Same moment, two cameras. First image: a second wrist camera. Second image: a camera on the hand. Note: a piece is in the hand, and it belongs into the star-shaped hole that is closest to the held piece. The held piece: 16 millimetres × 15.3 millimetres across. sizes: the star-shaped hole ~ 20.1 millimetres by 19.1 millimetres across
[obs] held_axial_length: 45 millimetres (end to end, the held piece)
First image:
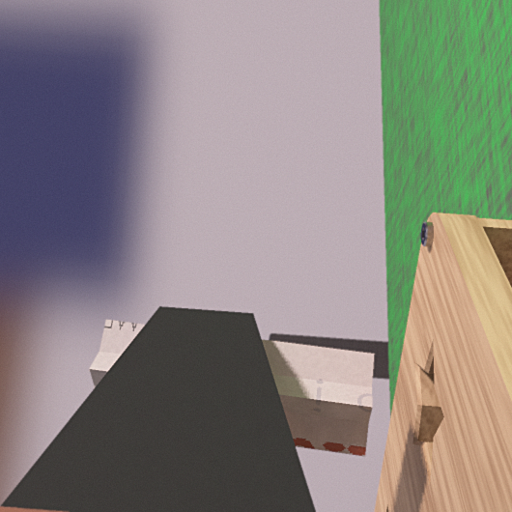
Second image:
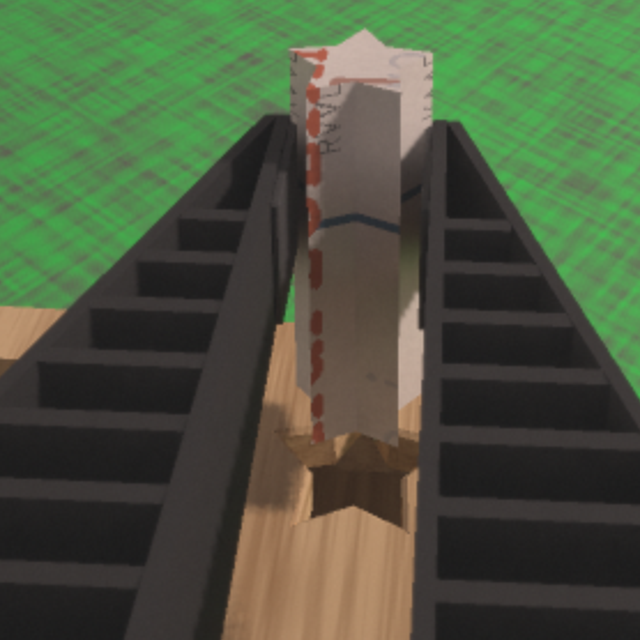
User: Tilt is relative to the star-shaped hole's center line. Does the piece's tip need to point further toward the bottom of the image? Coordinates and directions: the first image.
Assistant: No

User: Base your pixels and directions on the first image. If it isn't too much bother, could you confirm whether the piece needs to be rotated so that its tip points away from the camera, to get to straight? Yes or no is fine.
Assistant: Yes
